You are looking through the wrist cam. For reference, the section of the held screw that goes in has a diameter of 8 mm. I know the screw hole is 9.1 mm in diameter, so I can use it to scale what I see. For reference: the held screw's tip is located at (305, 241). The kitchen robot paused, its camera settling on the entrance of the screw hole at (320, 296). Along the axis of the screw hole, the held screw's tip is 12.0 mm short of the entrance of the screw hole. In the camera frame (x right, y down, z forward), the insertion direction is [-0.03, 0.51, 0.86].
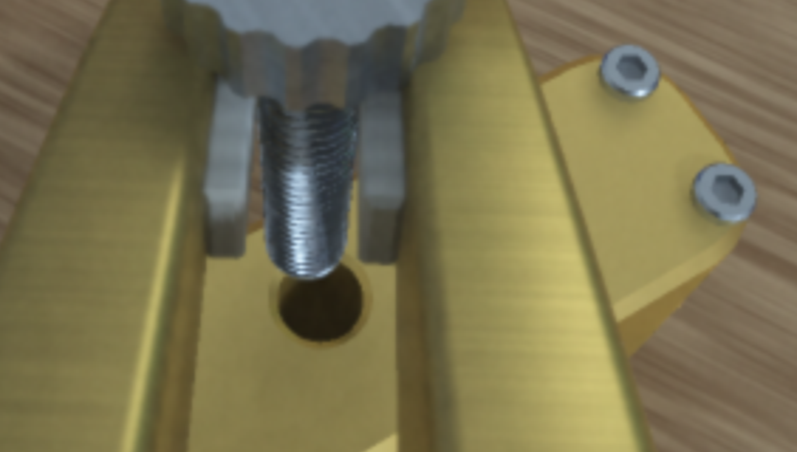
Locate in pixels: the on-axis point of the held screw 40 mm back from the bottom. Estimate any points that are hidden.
(311, 20)
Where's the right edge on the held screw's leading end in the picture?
(345, 243)
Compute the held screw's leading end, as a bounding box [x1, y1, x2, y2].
[265, 204, 345, 280]
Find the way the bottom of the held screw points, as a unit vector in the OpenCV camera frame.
[-0.03, 0.52, 0.85]
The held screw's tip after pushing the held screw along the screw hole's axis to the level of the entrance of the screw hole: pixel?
(304, 282)
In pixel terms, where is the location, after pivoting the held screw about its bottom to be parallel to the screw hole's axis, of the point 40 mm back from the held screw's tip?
(310, 28)
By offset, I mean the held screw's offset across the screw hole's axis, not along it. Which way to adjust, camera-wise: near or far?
Near.
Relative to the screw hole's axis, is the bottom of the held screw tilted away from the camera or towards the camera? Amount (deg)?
towards, 1°
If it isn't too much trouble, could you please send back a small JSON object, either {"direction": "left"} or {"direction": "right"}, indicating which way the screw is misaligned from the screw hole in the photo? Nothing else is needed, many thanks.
{"direction": "left"}
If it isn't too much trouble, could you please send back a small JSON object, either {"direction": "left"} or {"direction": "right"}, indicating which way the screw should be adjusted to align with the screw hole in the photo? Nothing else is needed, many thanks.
{"direction": "right"}
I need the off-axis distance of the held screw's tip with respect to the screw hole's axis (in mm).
2.3 mm
